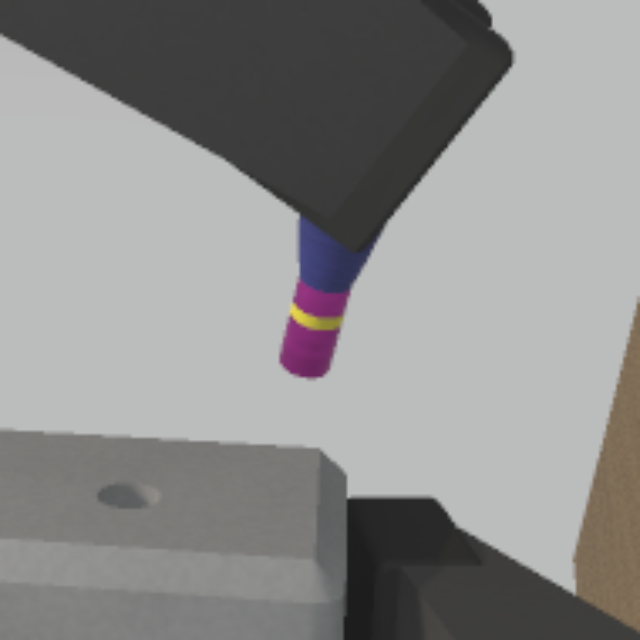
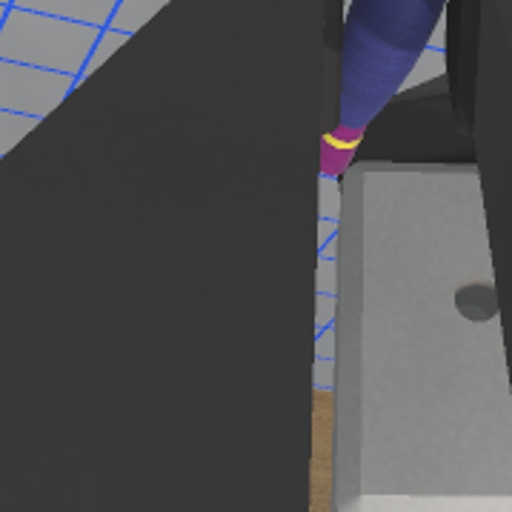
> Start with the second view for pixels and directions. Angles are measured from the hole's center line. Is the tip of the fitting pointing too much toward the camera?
Yes
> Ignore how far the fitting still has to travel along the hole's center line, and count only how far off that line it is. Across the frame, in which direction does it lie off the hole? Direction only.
left
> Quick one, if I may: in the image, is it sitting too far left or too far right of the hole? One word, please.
left
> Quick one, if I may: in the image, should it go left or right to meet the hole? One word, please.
right
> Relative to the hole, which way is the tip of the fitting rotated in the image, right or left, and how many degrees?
Left, 11 degrees
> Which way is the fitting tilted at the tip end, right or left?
Left
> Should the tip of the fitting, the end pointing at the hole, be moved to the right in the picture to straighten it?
Yes
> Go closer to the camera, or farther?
Closer.
